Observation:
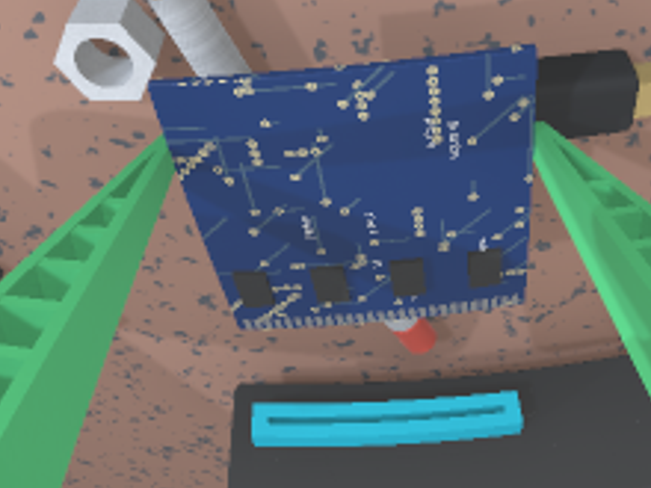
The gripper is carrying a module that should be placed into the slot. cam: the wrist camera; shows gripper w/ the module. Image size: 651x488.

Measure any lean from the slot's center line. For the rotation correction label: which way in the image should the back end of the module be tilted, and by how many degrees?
Right, 4°
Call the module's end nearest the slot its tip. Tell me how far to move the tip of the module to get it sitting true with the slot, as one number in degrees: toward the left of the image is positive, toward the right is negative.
4°
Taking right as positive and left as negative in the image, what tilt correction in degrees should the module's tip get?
-4°
